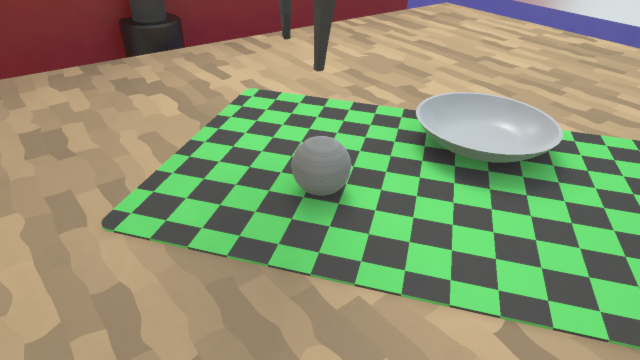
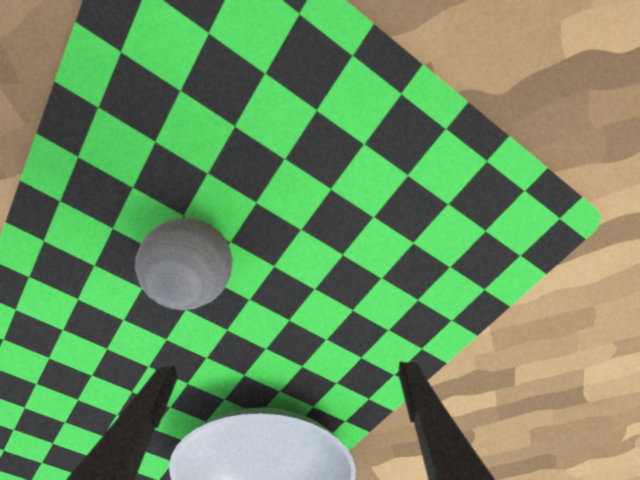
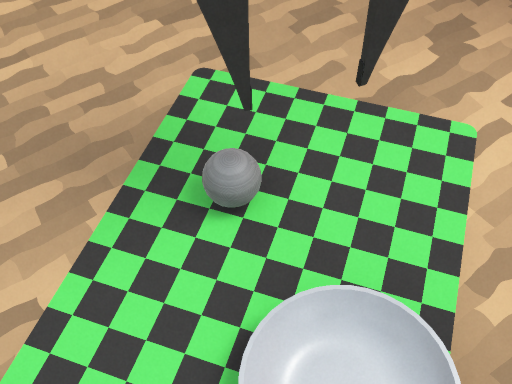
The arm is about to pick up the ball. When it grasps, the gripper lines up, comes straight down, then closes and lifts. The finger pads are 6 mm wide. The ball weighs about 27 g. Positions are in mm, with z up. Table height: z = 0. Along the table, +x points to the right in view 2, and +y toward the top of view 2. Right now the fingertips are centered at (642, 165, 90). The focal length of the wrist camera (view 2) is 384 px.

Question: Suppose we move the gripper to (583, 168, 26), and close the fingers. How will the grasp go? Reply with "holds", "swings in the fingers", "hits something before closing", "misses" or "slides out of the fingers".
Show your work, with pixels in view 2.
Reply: Open fingertips: (91, 263) and (247, 261)
Their height above the table: 26 mm
Way in: clear.
The fingers overlap it by 18 mm from their tips.
Width at the pads: 42 mm
Once gripped, the pads press on it about 10° from head-on.
Weight: about 27 g
Center of mass: (185, 263), 3 mm horizontally from the middle of where it's gripped
The pads can hold that.
Answer: holds

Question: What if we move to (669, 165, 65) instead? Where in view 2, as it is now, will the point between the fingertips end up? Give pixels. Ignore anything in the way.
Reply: (361, 319)

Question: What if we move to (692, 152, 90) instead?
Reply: (434, 393)
